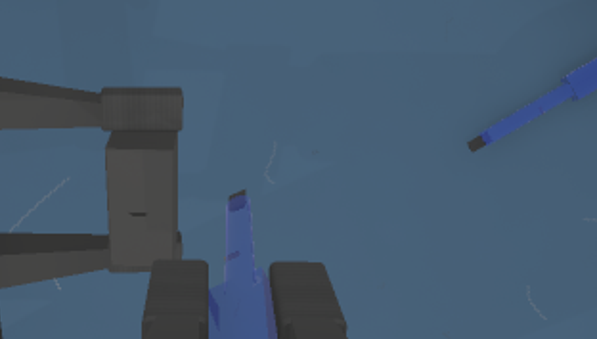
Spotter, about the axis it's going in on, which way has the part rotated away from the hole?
Counterclockwise
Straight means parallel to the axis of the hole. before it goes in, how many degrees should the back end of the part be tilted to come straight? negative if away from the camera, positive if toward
-2°
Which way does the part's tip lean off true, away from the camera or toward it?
Away
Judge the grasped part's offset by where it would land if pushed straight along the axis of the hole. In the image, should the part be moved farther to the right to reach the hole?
No
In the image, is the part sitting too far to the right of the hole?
Yes
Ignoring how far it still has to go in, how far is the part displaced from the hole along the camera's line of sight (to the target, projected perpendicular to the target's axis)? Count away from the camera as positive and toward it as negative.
-12.3 mm
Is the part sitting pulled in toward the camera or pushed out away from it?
Pulled in toward the camera, 12.3 mm.
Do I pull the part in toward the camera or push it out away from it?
Push it out away from the camera, 12.3 mm.
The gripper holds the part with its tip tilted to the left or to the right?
The tip is tilted to the right.
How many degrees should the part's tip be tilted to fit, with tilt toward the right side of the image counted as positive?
-2°
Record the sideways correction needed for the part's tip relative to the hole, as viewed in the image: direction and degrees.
Left, 2°
